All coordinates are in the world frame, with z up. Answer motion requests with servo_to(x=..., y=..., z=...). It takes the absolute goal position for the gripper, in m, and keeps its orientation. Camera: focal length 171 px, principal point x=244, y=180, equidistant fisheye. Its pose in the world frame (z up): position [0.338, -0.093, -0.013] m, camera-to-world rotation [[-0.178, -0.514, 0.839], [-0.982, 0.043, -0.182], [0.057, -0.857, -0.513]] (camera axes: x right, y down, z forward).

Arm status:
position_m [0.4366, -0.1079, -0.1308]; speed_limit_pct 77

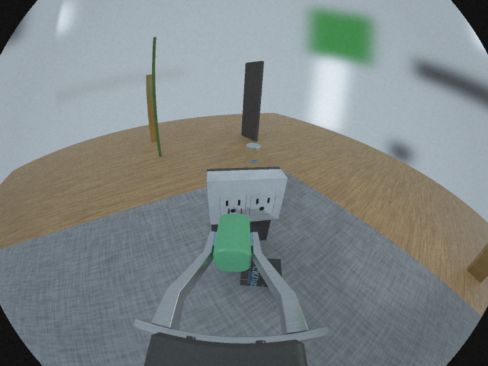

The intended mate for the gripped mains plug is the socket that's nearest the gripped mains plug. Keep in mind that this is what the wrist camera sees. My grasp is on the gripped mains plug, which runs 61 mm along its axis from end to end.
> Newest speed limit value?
77%
